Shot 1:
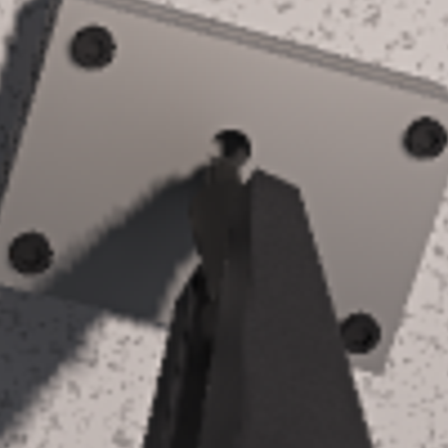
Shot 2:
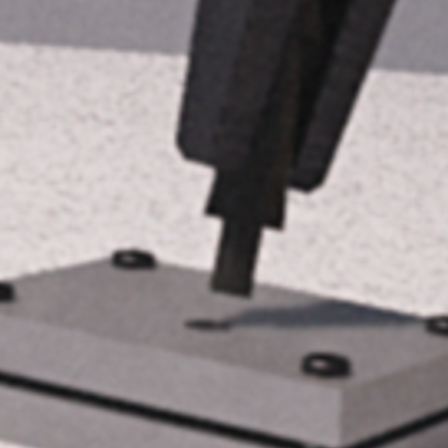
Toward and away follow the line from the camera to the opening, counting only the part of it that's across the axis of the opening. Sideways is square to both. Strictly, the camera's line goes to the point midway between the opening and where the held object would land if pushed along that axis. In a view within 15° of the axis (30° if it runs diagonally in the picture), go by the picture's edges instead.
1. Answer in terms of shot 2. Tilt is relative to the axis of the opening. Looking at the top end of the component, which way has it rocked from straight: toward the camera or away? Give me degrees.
Away from the camera, 13°

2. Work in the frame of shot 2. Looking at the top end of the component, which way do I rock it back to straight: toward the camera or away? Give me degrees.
Toward the camera, 13°

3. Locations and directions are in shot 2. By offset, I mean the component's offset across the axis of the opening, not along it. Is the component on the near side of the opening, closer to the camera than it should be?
No

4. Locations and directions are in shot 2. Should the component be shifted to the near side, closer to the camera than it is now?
Yes

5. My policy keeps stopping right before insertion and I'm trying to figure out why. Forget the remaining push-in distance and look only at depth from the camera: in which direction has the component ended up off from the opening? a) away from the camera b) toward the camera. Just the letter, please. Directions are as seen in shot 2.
a

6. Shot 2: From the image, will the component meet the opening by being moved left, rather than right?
Yes

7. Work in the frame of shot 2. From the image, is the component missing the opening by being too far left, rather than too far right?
No

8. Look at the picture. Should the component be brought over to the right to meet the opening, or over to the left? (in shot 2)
left

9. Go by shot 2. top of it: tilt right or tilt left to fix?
left
